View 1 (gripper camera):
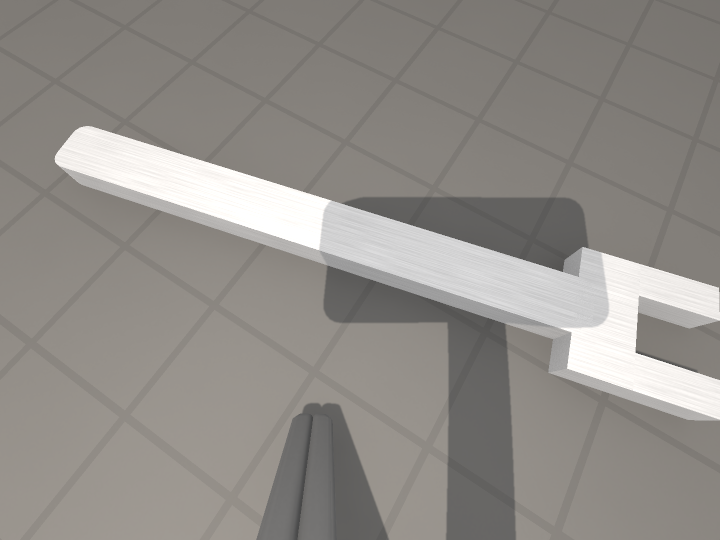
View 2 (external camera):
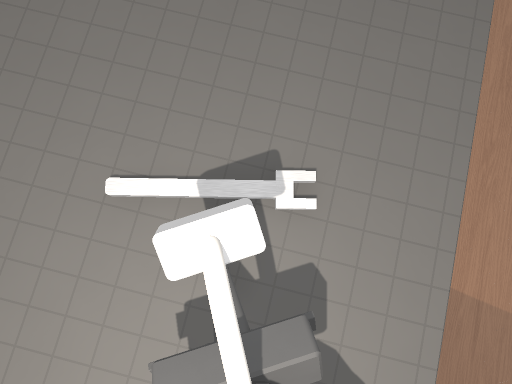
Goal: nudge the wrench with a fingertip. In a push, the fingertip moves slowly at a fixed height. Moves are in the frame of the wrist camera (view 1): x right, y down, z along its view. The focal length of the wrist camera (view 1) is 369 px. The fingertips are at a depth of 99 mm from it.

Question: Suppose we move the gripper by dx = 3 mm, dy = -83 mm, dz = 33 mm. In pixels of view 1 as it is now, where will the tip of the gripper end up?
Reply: [332, 152]

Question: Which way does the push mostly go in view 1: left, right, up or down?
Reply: up

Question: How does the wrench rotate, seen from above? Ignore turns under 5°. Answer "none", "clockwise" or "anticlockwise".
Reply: clockwise
